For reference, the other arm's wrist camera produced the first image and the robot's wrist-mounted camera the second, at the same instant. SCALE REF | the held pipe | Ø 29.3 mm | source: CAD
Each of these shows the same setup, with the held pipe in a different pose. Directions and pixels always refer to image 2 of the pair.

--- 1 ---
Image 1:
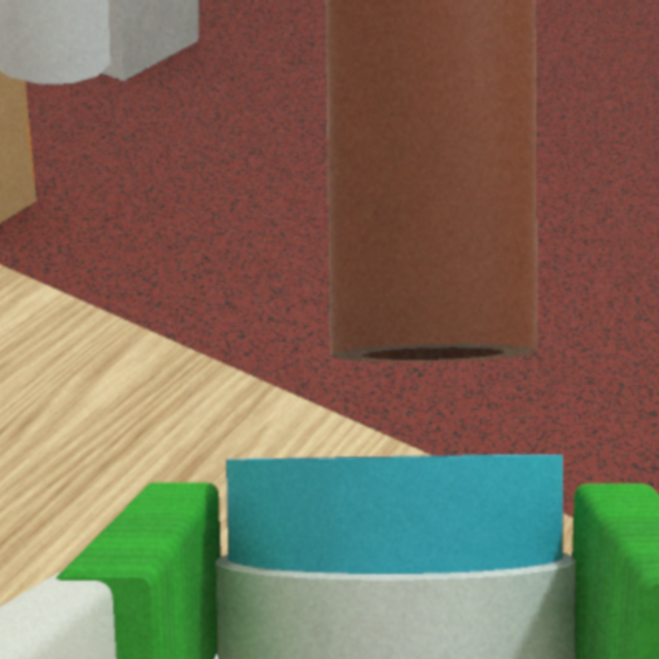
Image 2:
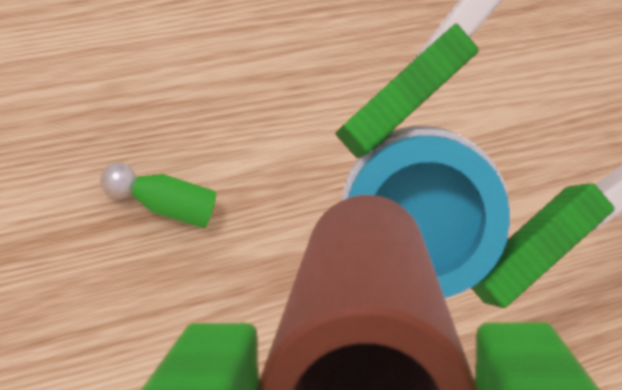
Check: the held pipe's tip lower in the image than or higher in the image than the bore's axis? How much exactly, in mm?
7 mm lower
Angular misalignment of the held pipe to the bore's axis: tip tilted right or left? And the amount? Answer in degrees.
0°
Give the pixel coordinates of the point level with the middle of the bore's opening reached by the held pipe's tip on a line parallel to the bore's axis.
(365, 244)

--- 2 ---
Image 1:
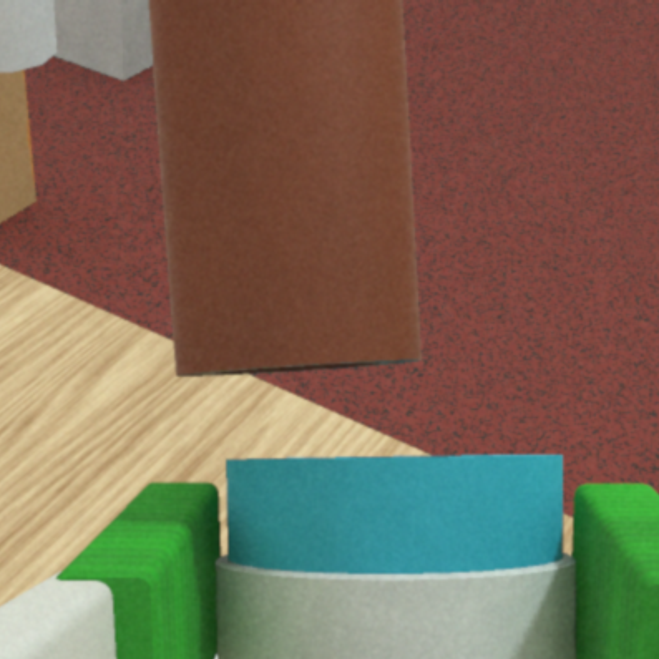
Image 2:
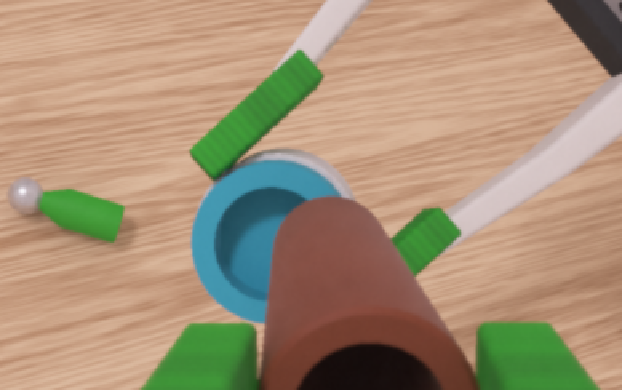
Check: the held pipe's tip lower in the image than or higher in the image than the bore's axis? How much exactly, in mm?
0 mm
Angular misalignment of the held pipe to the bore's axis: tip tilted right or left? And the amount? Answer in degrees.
4° left
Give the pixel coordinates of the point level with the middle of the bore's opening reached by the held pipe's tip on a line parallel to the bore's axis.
(331, 247)

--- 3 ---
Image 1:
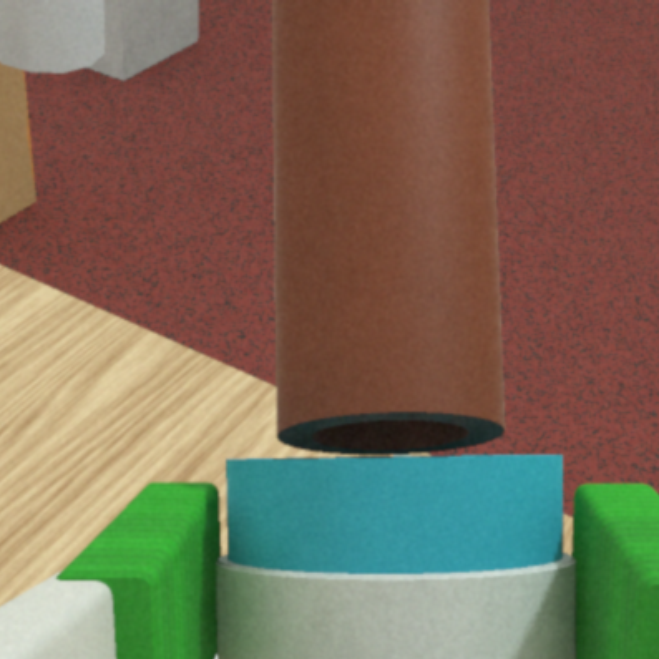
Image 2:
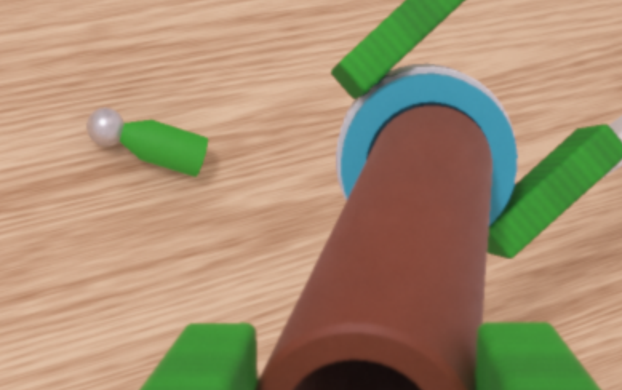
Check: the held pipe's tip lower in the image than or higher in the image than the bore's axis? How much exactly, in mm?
0 mm
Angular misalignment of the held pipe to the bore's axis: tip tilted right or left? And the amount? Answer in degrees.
7° right
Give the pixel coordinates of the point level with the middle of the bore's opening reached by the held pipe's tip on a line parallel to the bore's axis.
(430, 165)

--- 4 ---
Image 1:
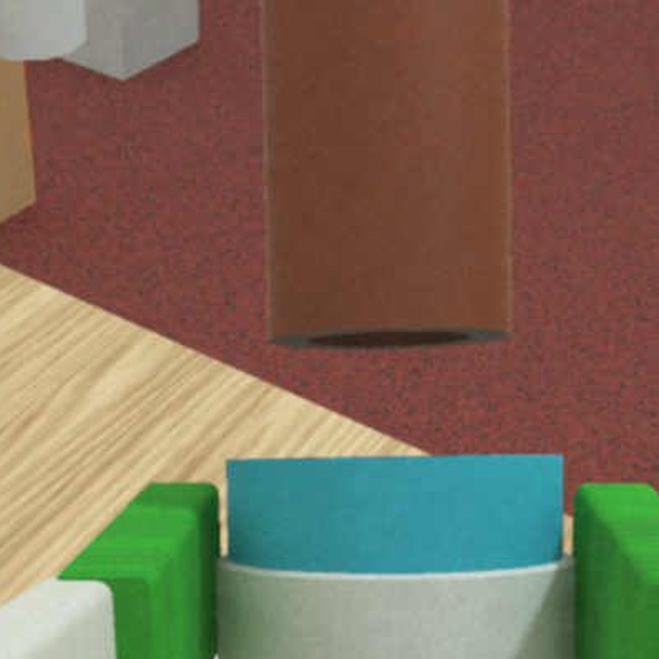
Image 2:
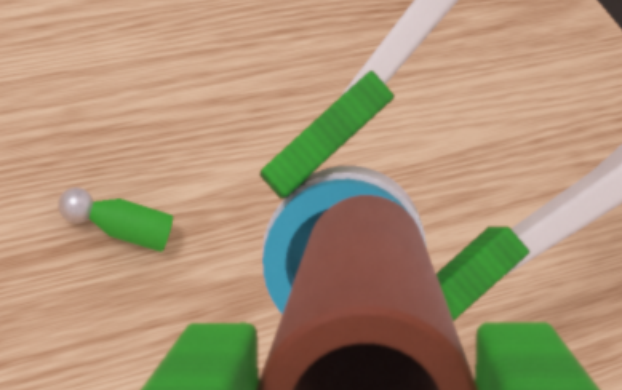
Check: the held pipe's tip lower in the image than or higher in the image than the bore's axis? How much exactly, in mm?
5 mm higher
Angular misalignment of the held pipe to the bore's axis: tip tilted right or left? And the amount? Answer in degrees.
1° left
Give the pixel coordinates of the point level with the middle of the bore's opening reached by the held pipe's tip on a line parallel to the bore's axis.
(366, 244)
